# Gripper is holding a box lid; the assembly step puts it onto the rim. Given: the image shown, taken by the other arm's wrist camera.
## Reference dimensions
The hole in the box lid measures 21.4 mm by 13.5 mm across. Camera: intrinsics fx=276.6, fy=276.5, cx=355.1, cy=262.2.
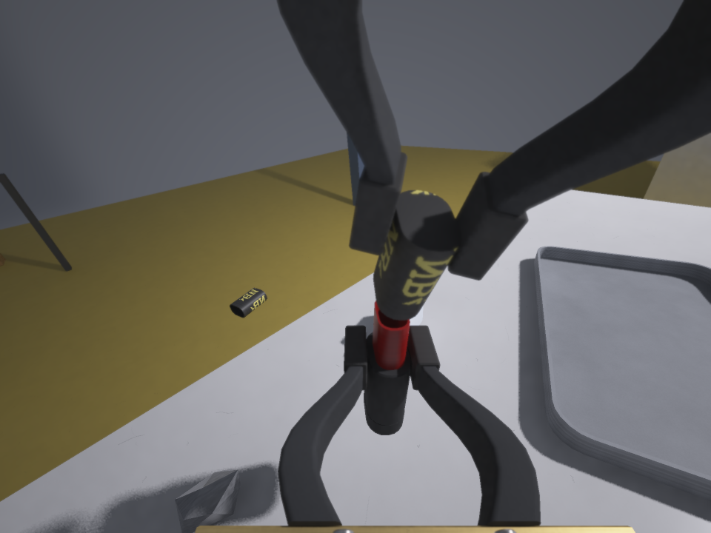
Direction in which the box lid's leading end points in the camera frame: [-0.13, 0.63, 0.76]
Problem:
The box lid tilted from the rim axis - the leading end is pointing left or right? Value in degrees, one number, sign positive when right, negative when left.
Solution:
-10
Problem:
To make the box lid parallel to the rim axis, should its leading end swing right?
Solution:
Yes
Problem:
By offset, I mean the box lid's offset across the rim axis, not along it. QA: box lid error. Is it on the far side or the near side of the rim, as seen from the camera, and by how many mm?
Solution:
Near side, 5 mm
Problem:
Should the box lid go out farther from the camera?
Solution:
Yes
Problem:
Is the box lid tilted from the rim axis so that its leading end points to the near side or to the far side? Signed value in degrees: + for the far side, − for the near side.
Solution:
17
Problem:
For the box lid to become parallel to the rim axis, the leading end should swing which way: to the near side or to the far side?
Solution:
Near side
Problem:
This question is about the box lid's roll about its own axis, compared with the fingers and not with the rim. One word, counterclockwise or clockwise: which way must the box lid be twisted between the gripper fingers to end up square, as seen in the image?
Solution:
clockwise
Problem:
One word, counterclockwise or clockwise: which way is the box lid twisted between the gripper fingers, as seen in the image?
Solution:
counterclockwise
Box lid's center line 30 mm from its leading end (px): x=421, y=230
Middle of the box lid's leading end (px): x=396, y=290
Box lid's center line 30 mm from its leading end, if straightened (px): x=403, y=211
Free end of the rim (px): x=391, y=312
